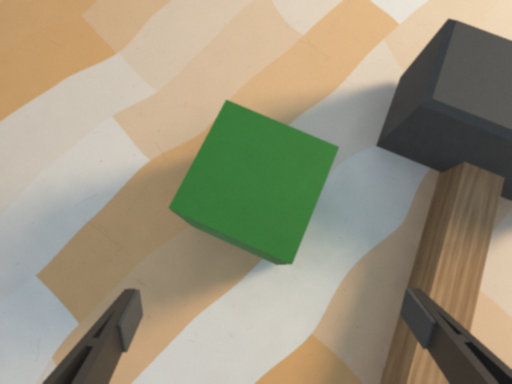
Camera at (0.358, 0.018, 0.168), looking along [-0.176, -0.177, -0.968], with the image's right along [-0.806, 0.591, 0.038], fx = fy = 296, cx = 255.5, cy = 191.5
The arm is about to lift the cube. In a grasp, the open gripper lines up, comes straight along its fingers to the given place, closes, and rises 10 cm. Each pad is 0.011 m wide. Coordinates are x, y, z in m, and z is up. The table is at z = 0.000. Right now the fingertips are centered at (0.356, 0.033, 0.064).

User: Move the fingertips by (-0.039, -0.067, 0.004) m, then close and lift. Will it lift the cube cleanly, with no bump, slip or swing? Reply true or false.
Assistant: false

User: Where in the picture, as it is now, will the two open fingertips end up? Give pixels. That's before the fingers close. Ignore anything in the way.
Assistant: (134, 87) and (362, 92)
